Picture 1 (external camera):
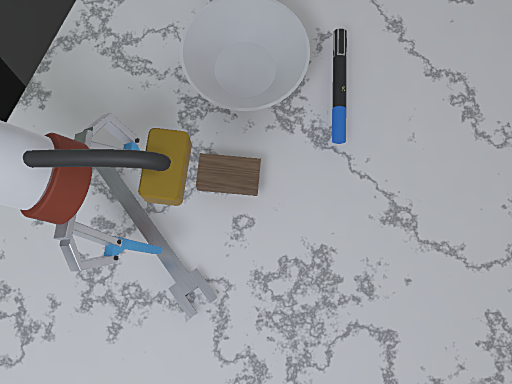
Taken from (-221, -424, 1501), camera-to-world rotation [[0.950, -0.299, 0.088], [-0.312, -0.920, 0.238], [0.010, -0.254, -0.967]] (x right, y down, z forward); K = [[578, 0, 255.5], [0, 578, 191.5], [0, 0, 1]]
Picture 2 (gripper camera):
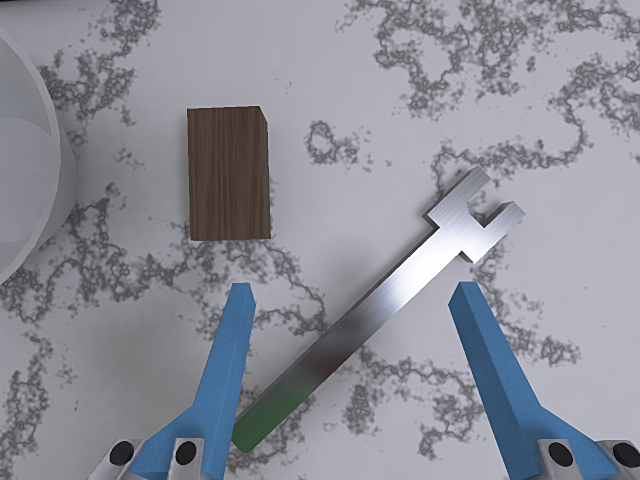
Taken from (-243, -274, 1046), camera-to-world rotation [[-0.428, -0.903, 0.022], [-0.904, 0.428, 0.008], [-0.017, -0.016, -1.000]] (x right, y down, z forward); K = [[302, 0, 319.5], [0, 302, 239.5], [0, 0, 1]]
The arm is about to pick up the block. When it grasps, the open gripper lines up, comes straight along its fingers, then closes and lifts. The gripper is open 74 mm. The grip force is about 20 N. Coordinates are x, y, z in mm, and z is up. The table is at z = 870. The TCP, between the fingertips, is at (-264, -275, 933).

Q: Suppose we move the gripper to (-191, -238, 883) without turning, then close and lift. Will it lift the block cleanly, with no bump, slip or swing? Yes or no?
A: Yes

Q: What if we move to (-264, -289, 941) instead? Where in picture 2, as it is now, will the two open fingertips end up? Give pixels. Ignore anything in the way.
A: (283, 281) and (498, 280)

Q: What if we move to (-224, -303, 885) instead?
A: (289, 189) and (429, 188)
